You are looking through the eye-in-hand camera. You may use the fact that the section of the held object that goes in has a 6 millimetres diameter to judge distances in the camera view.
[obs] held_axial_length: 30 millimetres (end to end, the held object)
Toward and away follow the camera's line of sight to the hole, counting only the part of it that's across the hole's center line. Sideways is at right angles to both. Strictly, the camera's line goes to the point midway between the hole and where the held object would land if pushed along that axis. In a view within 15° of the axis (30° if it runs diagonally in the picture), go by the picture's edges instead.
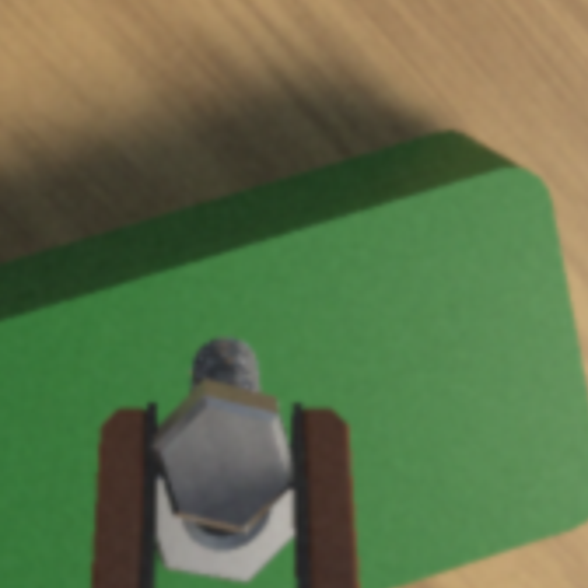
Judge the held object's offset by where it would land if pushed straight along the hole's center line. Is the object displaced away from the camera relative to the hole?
No

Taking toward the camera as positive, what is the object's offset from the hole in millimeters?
21.0 mm

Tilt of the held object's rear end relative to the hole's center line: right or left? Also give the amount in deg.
left, 8°

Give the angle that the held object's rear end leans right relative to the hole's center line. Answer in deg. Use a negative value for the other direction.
-8

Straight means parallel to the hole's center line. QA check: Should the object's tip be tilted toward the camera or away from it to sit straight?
The tip should be tilted 9° toward the camera.

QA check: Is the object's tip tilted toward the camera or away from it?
The tip is tilted 9° away from the camera.
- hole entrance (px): (226,508)
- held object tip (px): (224,368)
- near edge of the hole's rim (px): (211,479)
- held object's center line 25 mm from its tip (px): (225,449)
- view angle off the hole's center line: 26°
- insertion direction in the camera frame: [-0.20, -0.31, 0.93]
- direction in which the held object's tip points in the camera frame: [-0.01, -0.23, 0.97]
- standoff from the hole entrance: 18.3 mm
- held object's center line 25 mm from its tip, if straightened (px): (288,474)
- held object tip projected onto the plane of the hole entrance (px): (189,310)
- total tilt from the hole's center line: 12°
